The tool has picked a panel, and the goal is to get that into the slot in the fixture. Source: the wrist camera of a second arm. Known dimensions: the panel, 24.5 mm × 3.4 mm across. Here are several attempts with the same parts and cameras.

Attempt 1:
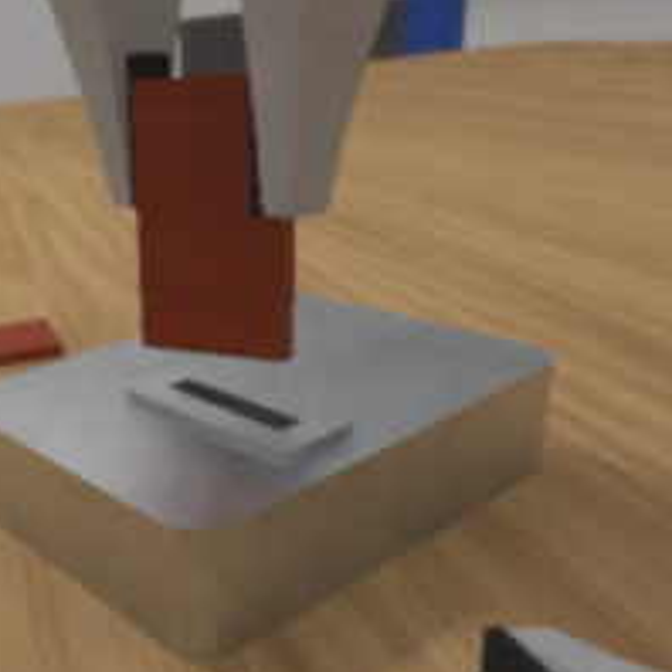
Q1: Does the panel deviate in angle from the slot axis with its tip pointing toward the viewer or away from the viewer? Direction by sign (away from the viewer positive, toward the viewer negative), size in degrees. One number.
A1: -6
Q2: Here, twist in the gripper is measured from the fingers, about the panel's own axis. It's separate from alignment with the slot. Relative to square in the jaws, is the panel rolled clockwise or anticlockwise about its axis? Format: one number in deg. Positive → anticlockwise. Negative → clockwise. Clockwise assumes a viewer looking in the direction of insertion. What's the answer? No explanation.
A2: 19
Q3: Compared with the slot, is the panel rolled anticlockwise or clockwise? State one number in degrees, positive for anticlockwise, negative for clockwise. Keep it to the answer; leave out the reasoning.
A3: 19
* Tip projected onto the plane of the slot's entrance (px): (216, 400)
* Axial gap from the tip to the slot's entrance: 8 mm

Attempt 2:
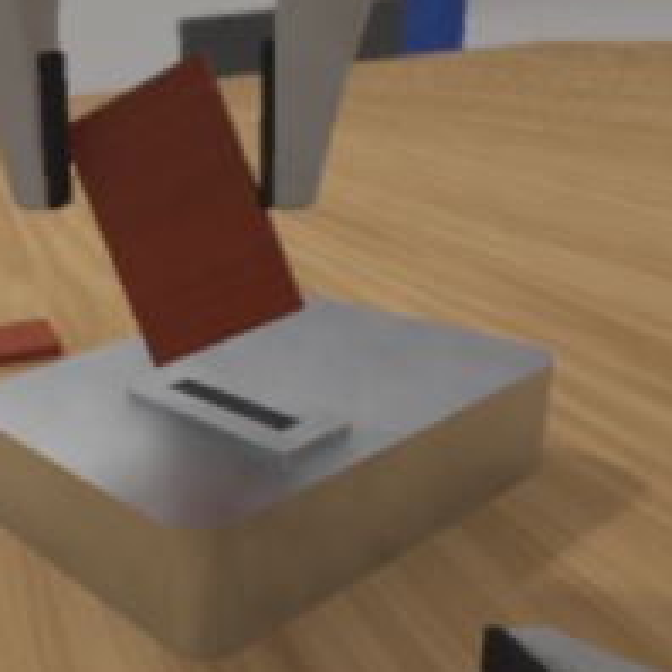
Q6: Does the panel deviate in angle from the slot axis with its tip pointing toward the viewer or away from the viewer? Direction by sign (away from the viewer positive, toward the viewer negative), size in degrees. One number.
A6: -20
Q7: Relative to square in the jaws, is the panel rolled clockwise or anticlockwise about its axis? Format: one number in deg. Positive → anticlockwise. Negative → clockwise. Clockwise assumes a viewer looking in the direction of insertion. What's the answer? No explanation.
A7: -4
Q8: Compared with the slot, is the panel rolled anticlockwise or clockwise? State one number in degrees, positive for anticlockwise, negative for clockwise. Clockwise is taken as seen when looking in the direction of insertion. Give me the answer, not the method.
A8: 37
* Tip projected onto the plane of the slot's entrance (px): (231, 402)
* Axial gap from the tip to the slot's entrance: 11 mm

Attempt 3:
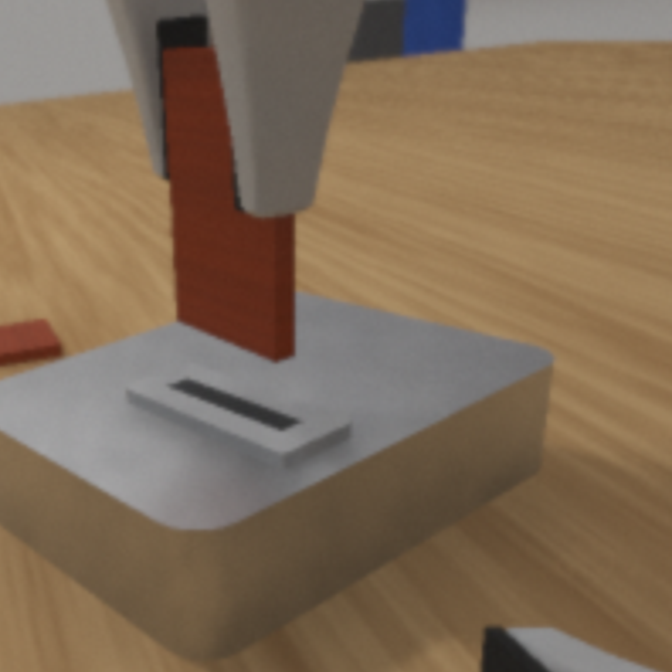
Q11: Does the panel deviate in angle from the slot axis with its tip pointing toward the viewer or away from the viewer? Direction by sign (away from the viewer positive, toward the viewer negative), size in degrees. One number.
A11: 0
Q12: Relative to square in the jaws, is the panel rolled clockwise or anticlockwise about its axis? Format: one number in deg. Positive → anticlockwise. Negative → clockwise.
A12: 14
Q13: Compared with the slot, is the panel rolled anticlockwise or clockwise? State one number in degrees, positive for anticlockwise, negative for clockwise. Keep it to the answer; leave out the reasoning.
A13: -7
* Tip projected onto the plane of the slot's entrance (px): (233, 409)
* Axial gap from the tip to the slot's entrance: 12 mm

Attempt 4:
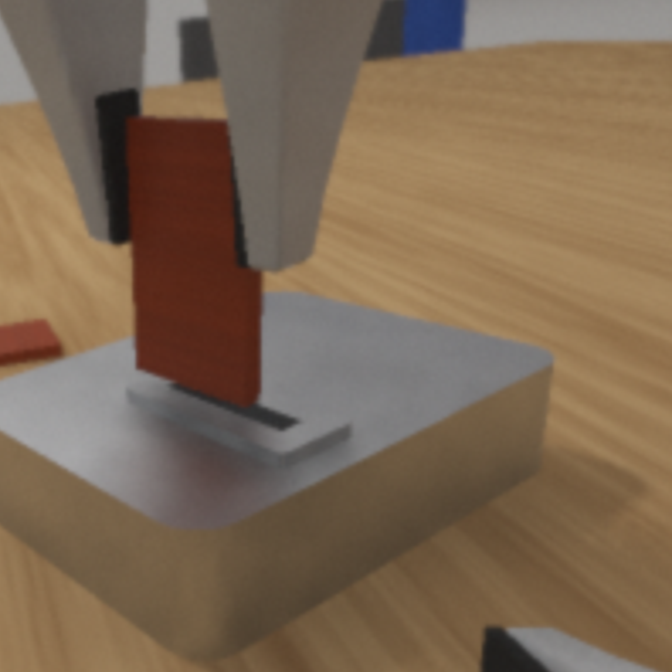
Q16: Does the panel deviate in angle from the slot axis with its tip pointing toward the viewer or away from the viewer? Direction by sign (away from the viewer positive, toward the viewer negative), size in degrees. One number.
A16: -1
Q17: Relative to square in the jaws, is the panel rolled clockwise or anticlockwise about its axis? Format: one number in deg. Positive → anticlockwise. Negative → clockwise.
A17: 0
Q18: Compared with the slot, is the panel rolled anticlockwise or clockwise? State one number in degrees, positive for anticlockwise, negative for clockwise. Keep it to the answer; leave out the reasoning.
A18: 3
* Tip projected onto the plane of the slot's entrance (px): (195, 398)
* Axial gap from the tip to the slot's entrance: 2 mm

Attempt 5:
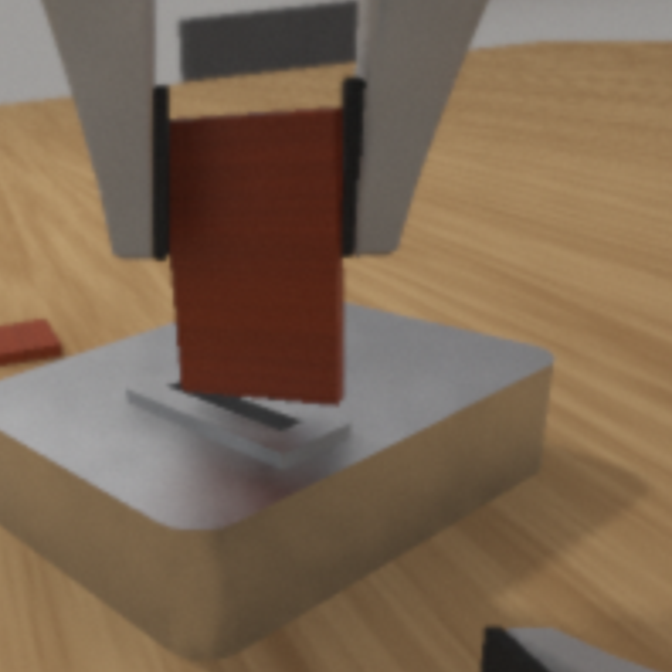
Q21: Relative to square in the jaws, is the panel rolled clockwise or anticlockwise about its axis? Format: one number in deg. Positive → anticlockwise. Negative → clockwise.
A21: -24
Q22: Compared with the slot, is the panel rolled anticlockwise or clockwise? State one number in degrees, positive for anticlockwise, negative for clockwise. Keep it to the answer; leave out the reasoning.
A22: 24
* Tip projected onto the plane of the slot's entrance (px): (260, 413)
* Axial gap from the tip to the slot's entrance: 3 mm
